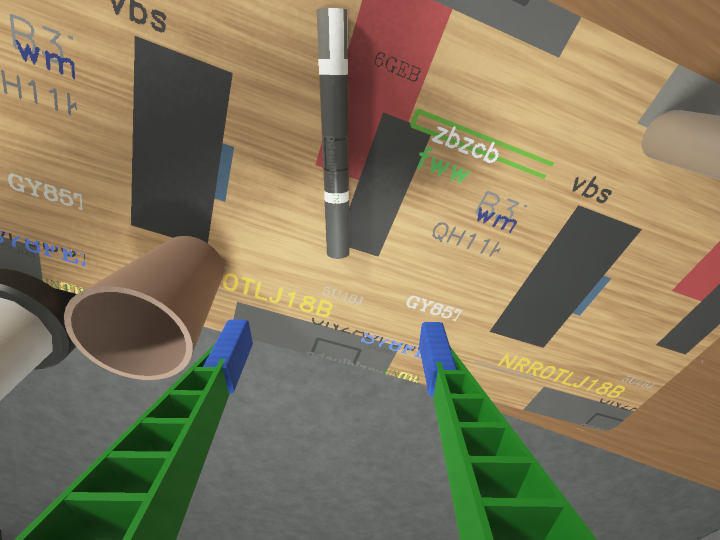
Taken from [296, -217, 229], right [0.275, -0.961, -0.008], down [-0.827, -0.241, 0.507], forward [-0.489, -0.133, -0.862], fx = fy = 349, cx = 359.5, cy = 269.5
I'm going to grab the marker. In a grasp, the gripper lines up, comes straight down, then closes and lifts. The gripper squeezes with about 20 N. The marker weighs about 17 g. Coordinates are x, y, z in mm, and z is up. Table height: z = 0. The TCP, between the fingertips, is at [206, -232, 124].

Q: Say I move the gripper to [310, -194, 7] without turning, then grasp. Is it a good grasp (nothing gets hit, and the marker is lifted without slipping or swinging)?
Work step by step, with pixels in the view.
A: Open fingertips: [264, 21] and [391, 22]
Their height above the table: 7 mm
Way in: clear.
The fingers overlap it by 9 mm from their tips.
Width at the pads: 15 mm
Once gripped, the pads press on it head-on.
Weight: about 17 g
Center of mass: [335, 152], 67 mm horizontally from the middle of where it's gripped
The pads can hold that.
Answer: Yes.

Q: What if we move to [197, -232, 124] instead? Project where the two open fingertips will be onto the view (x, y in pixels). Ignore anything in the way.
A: [249, 349] and [413, 351]

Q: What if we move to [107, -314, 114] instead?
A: [375, 476] and [488, 478]

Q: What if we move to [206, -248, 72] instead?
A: [309, 274] and [435, 276]

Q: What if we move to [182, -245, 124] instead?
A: [274, 380] and [428, 382]
